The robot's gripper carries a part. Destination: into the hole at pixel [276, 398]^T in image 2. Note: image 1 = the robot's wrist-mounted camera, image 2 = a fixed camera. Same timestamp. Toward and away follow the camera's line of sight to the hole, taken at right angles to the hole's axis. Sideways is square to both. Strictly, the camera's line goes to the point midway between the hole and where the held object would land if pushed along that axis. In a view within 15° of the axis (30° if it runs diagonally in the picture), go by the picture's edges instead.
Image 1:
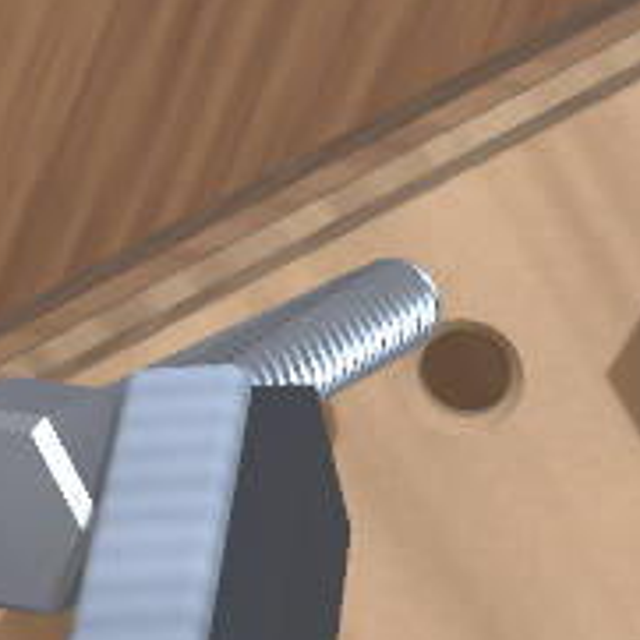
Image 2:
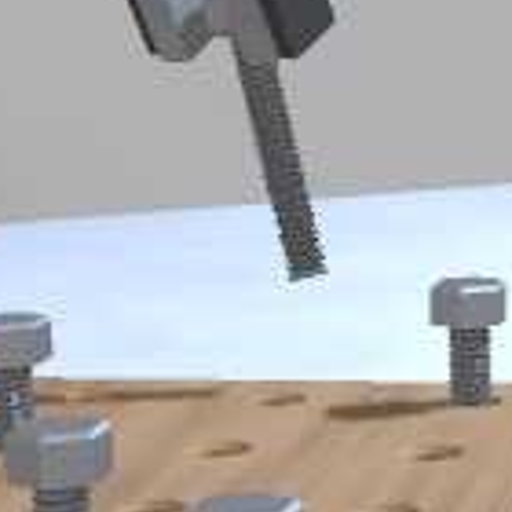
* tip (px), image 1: (398, 303)
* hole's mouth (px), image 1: (462, 377)
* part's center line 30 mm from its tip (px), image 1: (124, 444)
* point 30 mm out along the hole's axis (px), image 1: (401, 537)
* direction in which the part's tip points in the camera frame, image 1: [0.25, -0.23, 0.94]
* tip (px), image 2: (309, 276)
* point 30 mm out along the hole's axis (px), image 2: (268, 177)
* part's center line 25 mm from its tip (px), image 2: (265, 101)
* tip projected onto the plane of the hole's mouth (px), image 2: (312, 384)
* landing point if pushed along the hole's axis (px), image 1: (430, 243)
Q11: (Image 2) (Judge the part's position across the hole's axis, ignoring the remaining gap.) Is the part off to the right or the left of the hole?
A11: It's off to the right.
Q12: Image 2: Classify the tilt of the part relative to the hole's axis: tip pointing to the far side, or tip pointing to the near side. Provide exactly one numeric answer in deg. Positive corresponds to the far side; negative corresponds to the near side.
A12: -13
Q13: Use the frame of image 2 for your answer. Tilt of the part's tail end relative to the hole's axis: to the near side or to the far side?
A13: far side
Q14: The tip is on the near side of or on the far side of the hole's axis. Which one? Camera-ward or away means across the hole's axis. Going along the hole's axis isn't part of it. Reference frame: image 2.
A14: far side
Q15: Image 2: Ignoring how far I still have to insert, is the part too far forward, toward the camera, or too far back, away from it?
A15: It's too far back.
